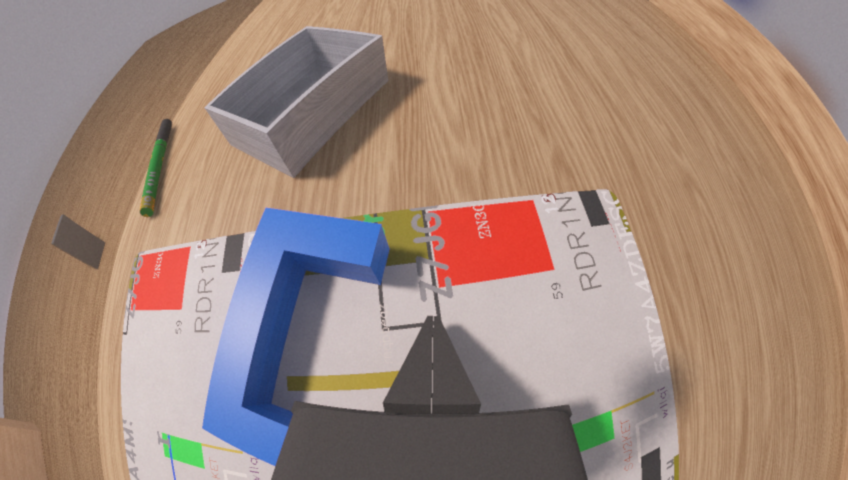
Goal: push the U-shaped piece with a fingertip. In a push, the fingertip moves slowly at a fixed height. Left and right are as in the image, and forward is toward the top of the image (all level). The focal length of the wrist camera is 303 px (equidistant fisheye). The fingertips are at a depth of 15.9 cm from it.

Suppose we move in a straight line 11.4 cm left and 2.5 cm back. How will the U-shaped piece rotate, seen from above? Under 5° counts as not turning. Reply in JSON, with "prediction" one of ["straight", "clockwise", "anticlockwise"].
{"prediction": "clockwise"}

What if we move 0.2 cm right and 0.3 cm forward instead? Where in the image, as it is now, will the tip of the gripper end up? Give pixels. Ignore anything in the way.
(437, 322)

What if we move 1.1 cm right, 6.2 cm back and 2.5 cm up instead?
(459, 450)

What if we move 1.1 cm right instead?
(452, 326)

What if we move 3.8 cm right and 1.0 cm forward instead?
(501, 307)
